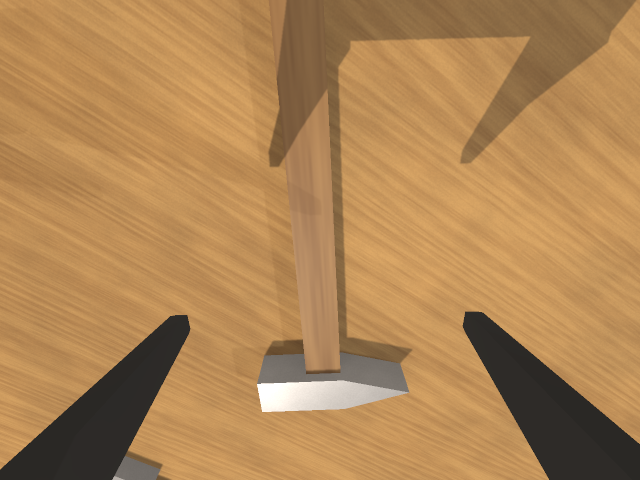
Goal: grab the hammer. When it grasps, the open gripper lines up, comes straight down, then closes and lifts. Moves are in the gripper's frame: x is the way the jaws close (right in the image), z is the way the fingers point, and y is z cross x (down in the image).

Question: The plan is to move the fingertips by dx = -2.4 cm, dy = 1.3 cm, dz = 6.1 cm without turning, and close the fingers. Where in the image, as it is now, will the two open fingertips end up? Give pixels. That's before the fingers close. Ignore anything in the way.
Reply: (197, 268) and (356, 266)

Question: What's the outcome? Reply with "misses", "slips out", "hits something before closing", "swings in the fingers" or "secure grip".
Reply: swings in the fingers

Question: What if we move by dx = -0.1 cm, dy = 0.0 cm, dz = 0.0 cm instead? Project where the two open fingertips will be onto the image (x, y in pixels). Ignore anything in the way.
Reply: (186, 322) and (461, 318)
